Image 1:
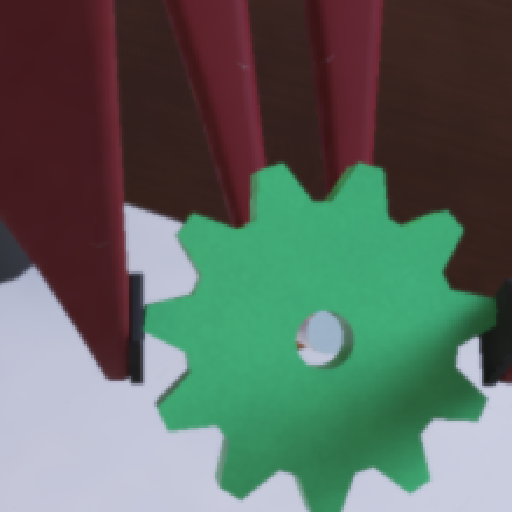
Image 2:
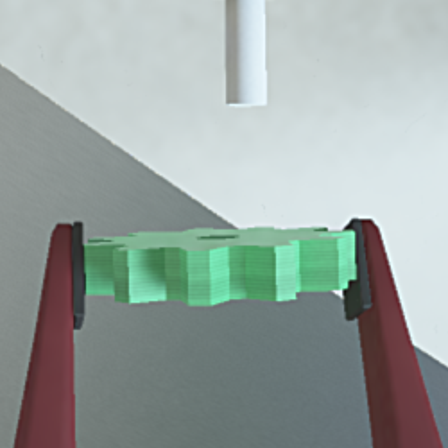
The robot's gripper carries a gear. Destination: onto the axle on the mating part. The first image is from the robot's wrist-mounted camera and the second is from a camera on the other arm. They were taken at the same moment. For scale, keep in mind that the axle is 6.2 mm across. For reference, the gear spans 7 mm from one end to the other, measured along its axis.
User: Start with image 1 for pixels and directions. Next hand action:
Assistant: Tilt the gear's rear end 2° left, pivoting on its leading end. Shift the gear 4.4 mm right. Then slide it straight on.
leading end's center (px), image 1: (315, 337)
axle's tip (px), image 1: (329, 331)
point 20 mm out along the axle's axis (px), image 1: (351, 339)
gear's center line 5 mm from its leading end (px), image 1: (322, 339)
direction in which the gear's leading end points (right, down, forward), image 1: [-0.02, -0.08, 1.00]
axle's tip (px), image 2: (245, 104)
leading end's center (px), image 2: (217, 237)
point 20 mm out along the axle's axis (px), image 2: (246, 235)
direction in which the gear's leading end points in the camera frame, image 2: [-0.03, -0.99, 0.15]
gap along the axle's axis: 20.1 mm
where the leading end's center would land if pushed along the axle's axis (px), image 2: (217, 104)
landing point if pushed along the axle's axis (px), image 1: (297, 329)
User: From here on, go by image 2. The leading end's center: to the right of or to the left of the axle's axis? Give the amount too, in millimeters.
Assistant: left, 4.3 mm
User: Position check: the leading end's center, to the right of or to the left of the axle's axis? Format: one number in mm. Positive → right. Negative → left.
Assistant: -4.3
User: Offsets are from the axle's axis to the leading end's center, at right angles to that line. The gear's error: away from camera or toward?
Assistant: Toward the camera.
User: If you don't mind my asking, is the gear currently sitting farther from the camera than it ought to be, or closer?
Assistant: closer
